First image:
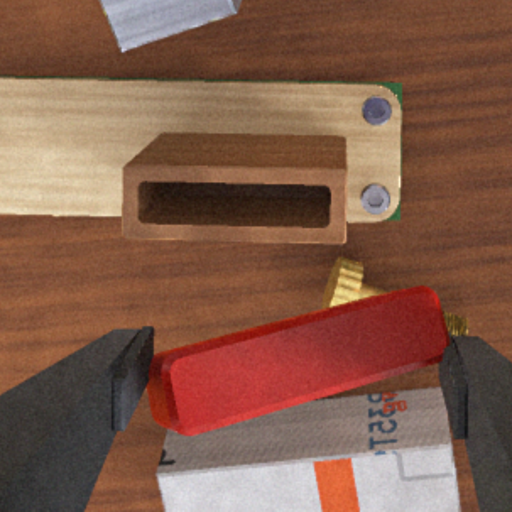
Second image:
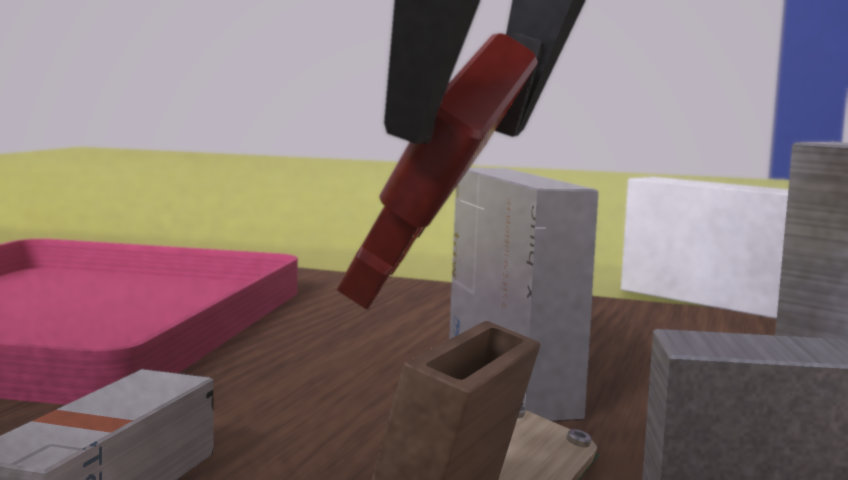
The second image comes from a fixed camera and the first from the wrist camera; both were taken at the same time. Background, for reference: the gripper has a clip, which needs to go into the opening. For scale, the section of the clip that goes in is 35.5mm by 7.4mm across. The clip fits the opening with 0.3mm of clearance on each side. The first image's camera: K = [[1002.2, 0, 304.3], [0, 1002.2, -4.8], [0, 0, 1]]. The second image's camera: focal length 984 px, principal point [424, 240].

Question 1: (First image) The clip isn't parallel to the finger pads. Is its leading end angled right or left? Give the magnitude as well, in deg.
left, 16°
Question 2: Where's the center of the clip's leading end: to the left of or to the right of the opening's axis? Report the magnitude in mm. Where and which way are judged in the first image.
right, 11 mm
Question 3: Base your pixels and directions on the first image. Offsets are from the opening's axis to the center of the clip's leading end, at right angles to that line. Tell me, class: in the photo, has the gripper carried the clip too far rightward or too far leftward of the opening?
It has carried it too far rightward.
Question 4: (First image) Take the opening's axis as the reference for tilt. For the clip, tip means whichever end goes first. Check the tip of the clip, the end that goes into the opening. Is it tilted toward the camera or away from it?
Away from it
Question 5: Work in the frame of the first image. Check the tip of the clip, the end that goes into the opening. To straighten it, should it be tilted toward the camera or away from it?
Toward the camera
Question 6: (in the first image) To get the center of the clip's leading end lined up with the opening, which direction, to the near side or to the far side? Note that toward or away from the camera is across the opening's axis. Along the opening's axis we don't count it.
near side
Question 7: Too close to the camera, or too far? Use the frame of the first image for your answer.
Too far.
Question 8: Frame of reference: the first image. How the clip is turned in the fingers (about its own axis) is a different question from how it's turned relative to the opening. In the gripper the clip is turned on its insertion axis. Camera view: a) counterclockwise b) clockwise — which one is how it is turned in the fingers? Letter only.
a
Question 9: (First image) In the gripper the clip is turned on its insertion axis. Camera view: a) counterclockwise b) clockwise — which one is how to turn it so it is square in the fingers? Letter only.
b
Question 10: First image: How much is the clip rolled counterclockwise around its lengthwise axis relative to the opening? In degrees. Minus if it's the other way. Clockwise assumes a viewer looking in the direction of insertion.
+13
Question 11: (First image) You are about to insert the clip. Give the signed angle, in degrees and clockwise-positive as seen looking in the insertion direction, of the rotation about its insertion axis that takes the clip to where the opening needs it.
+13°
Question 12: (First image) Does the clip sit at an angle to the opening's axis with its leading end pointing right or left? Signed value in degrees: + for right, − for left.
-9
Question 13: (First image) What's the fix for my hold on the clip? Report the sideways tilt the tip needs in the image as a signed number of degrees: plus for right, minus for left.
9°
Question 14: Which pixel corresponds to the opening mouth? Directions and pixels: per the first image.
[233, 204]
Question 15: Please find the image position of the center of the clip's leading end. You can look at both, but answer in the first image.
[242, 359]
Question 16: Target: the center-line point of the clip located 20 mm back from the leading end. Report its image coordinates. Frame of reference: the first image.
[267, 358]
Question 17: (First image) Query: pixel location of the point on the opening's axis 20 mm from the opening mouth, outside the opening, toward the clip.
[220, 232]
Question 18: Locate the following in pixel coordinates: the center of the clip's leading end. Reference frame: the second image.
[382, 258]
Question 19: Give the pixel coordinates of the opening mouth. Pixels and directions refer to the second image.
[478, 351]
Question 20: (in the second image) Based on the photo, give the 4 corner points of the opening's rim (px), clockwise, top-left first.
[423, 364], [492, 326], [525, 340], [461, 381]
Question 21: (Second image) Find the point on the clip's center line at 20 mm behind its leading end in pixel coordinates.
[423, 189]
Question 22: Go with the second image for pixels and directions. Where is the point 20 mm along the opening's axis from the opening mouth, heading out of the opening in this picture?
[505, 260]
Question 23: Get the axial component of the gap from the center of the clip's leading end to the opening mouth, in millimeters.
12 mm
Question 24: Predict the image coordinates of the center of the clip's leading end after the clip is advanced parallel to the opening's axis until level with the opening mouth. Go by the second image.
[368, 311]
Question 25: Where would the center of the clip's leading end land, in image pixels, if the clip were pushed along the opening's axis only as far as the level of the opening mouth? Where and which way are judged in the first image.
[249, 335]
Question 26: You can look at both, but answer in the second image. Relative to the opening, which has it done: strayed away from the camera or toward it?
away
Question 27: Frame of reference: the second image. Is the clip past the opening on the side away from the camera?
Yes
